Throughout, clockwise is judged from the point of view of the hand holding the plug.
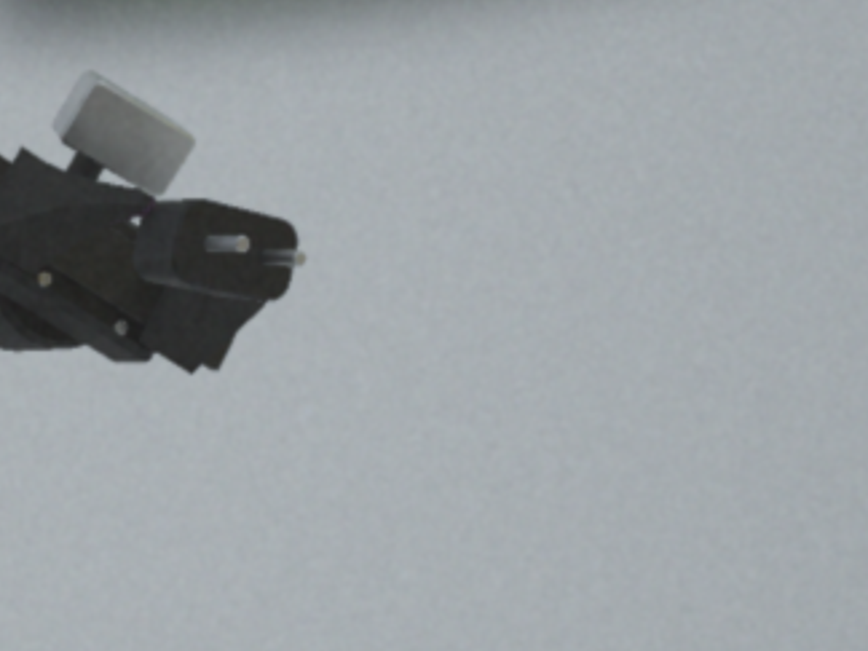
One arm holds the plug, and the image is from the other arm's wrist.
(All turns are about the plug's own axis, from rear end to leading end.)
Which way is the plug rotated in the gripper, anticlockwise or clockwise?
clockwise

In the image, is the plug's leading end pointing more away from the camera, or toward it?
toward
